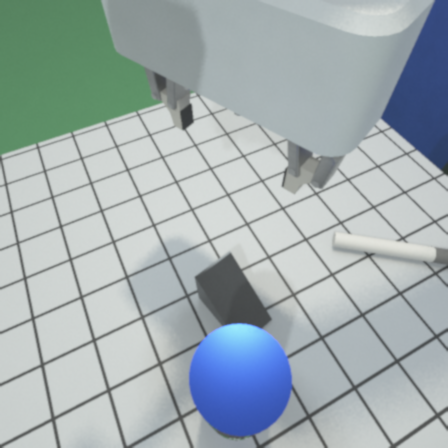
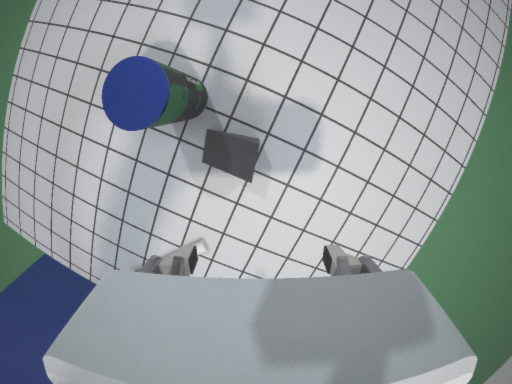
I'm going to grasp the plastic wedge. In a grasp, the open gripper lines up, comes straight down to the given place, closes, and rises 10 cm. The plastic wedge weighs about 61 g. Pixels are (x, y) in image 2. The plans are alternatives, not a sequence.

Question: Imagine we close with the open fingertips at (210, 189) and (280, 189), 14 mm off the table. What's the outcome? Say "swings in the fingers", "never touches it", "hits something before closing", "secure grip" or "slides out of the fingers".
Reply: never touches it

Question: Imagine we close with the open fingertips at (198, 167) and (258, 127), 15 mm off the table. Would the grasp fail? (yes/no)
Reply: yes
